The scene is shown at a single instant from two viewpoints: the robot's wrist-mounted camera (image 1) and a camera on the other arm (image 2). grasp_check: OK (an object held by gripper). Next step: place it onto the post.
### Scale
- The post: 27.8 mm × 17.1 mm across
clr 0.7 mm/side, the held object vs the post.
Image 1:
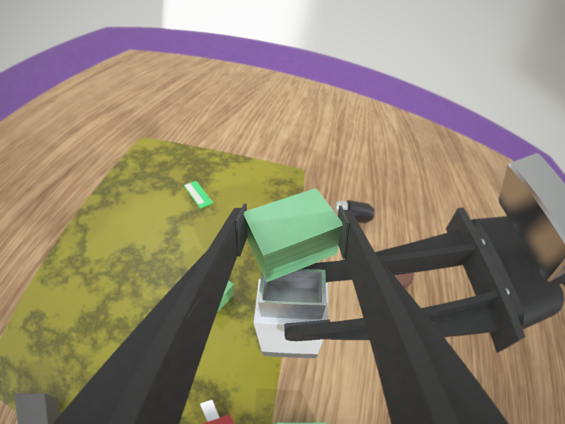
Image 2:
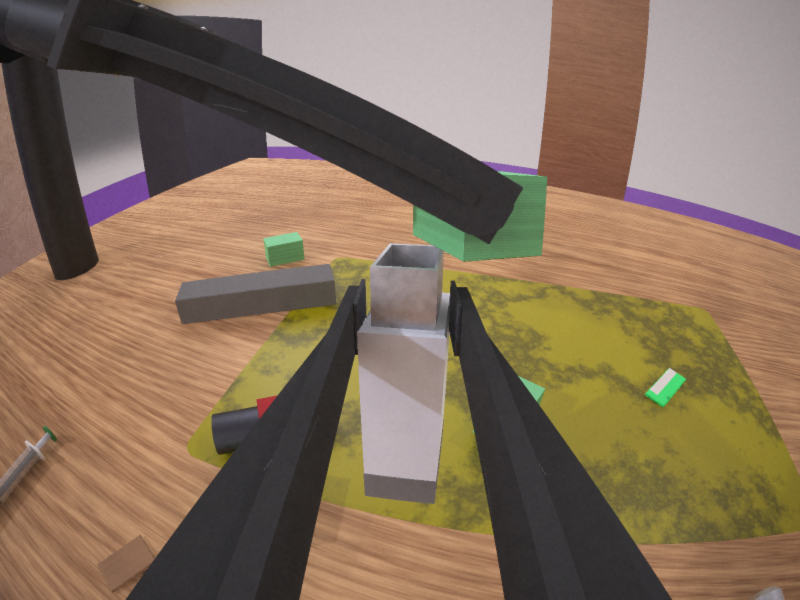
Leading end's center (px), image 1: (292, 248)
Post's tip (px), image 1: (292, 285)
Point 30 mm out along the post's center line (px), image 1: (294, 243)
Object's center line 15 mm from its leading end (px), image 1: (292, 227)
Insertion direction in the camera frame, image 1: [0.01, 0.68, 0.73]
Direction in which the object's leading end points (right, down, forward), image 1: [0.02, 0.67, 0.74]
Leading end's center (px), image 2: (472, 244)
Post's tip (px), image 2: (410, 255)
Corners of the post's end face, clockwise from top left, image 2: (389, 243), (444, 245), (438, 270), (369, 267)
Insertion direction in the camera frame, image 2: [-0.01, 0.94, 0.35]
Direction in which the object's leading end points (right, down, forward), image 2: [0.00, 0.94, 0.34]
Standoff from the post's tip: 4 mm
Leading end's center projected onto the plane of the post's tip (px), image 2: (471, 257)
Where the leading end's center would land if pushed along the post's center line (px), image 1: (291, 253)
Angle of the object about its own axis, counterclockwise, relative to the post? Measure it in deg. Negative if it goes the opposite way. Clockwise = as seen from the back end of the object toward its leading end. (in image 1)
27
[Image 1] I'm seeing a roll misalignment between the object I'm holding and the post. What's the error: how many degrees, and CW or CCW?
27° CCW
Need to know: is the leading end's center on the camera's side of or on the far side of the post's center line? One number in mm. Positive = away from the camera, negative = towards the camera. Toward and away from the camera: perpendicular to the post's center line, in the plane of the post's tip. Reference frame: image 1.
17
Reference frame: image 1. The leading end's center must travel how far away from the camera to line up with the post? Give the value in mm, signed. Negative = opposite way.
-17
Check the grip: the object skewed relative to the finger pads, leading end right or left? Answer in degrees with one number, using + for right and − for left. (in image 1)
0
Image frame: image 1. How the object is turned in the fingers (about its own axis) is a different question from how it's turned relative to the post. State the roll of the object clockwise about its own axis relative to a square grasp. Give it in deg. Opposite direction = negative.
-26
